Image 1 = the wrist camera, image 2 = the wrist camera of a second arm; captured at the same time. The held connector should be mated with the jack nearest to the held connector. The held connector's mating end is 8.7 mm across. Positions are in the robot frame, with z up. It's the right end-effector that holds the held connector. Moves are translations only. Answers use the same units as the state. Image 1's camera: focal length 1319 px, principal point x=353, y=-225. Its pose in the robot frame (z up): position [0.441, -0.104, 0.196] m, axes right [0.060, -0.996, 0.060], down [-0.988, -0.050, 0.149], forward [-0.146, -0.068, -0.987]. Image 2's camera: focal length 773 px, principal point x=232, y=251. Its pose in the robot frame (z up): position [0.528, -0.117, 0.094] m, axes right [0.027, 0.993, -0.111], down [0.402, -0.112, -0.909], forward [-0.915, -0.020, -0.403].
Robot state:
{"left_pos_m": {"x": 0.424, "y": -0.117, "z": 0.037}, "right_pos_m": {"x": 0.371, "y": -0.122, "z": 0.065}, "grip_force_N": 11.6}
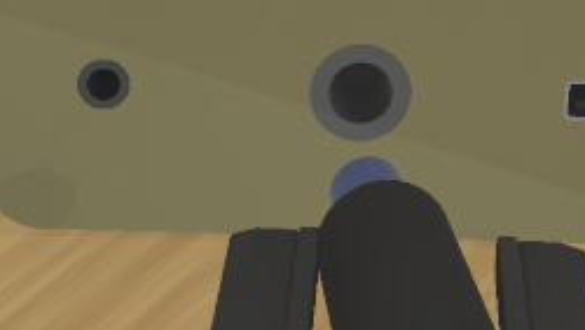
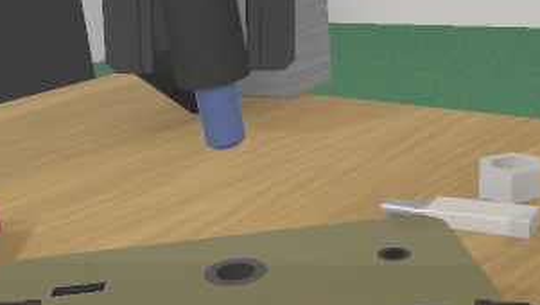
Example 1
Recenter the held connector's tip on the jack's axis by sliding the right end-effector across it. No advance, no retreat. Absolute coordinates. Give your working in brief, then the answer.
Now at {"x": 0.371, "y": -0.122, "z": 0.065}
Move by {"x": 0.000, "y": -0.001, "z": 0.000}
x: 0.371 + 0.000 = 0.371
y: -0.122 - 0.001 = -0.123
z: 0.065 + 0.000 = 0.065
Answer: {"x": 0.371, "y": -0.123, "z": 0.065}
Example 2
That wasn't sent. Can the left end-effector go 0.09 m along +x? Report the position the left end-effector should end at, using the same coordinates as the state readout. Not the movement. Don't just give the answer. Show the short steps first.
Now at {"x": 0.424, "y": -0.117, "z": 0.037}
Move by {"x": 0.090, "y": 0.000, "z": 0.000}
x: 0.424 + 0.090 = 0.514
y: -0.117 + 0.000 = -0.117
z: 0.037 + 0.000 = 0.037
Answer: {"x": 0.514, "y": -0.117, "z": 0.037}
